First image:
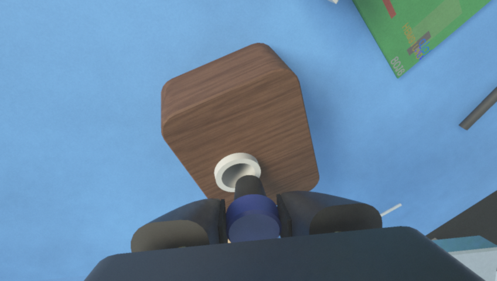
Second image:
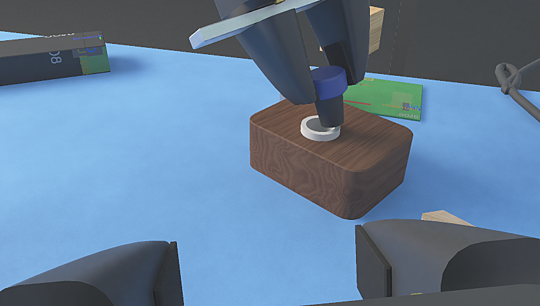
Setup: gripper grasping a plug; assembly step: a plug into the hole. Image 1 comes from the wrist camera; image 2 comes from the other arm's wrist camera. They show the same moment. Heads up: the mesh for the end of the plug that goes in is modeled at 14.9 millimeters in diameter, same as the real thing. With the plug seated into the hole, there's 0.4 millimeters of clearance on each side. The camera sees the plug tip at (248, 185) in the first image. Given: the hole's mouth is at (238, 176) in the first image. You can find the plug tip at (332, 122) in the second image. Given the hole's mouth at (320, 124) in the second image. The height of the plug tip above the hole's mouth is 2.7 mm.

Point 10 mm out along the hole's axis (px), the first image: (243, 192)

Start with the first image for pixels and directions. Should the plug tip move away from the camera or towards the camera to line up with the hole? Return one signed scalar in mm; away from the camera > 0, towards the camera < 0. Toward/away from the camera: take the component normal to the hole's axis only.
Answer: -5.3

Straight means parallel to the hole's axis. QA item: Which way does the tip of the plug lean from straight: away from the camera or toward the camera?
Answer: The tip leans 11.4° away from the camera.

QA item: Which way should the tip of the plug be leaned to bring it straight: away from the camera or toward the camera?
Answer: The tip should be leaned 11.4° toward the camera.
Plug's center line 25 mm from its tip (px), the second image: (325, 77)
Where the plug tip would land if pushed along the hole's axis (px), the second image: (331, 126)

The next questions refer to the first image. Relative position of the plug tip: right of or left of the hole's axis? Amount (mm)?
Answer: Right, 3.0 mm

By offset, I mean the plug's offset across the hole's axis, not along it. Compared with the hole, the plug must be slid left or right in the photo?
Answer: Left
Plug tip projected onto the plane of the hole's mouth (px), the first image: (247, 181)
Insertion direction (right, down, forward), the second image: [-0.01, 0.84, 0.53]

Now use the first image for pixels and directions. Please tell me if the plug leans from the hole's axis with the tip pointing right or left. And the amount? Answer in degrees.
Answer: Right, 7.7 deg

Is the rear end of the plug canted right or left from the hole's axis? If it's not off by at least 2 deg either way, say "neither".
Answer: Left
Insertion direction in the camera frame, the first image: [-0.25, -0.62, 0.75]
